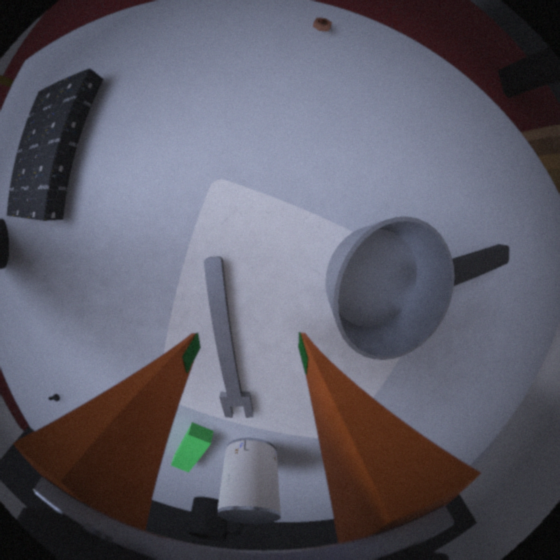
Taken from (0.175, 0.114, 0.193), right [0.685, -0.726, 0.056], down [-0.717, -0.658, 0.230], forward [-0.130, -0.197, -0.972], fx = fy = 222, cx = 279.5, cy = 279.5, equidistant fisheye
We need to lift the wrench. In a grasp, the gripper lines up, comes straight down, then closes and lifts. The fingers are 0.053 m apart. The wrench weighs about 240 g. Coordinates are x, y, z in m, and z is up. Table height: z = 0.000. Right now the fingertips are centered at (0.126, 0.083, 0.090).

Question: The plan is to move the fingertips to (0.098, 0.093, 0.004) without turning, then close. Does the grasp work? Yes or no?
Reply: Yes

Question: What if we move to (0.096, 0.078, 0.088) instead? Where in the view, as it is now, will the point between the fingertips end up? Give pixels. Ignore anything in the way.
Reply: (221, 376)

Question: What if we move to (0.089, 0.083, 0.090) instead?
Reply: (208, 379)
